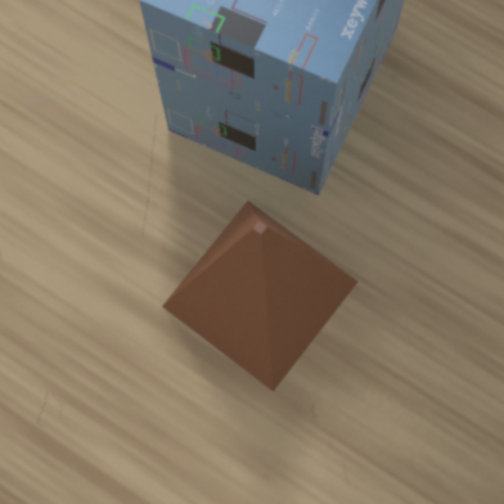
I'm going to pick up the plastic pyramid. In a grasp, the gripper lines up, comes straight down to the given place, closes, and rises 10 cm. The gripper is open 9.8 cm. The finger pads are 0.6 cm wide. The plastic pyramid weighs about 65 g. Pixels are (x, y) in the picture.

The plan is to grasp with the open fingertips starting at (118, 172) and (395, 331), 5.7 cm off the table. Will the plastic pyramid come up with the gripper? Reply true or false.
true
